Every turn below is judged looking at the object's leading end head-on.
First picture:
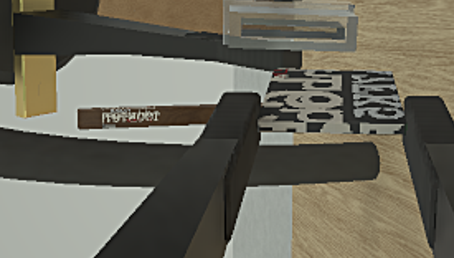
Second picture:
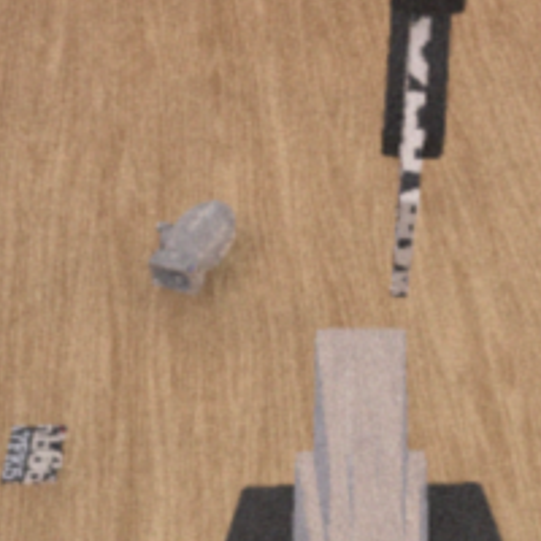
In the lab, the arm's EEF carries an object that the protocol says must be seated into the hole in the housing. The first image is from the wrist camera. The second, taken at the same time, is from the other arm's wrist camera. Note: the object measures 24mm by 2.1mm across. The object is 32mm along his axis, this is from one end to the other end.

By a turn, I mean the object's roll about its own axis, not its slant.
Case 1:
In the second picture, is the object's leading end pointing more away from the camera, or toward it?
Toward

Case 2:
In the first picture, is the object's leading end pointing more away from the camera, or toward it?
Away
